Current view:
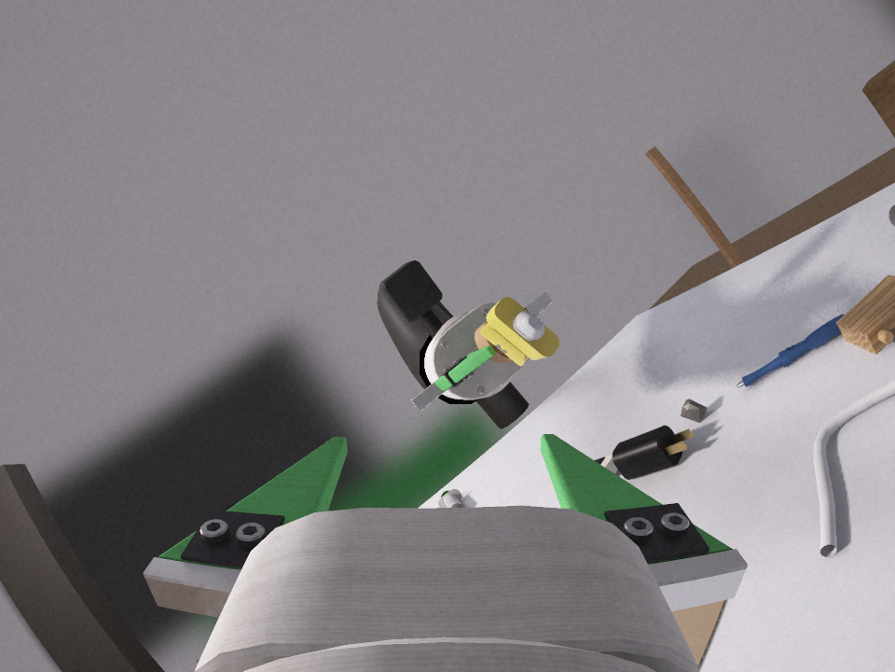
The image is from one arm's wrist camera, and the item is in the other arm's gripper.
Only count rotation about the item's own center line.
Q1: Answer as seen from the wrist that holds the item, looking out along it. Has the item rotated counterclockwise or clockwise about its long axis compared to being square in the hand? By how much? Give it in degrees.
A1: clockwise, 12°
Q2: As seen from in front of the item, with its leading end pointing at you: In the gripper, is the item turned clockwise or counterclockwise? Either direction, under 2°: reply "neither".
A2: counterclockwise
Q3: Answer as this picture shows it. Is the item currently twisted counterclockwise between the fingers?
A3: yes
